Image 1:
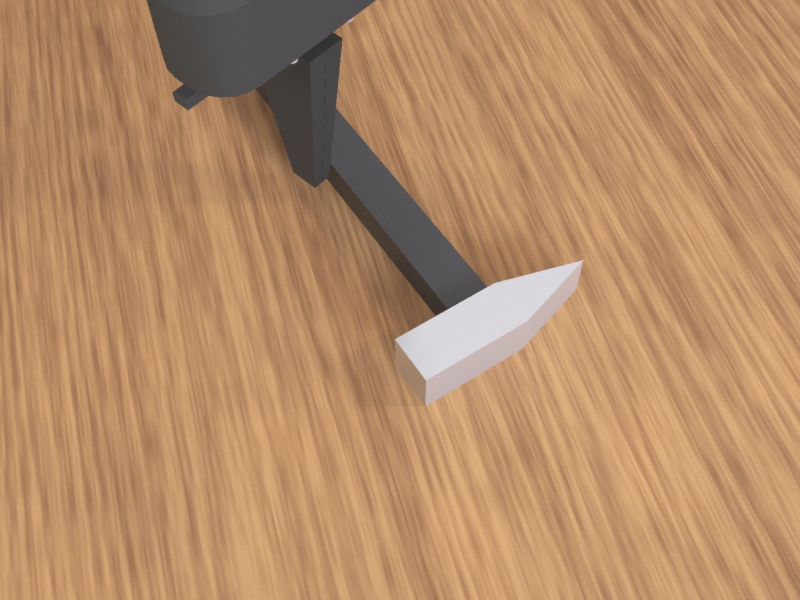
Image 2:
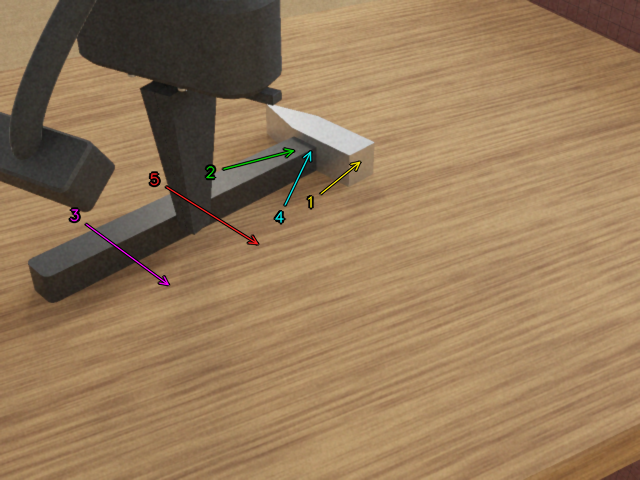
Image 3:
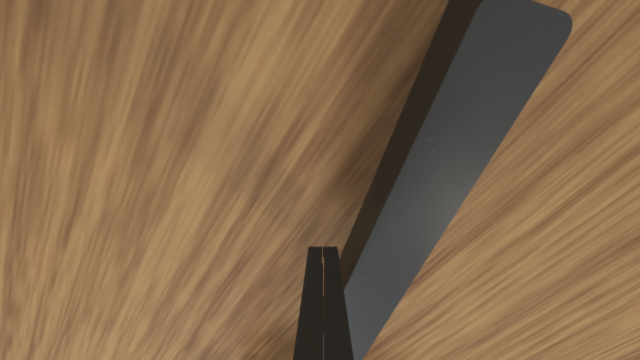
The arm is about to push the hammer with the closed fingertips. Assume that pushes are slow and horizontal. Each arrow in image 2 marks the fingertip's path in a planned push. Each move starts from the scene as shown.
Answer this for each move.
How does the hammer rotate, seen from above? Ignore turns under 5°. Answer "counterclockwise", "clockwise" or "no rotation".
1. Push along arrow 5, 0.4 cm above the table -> counterclockwise
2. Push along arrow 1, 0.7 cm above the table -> counterclockwise
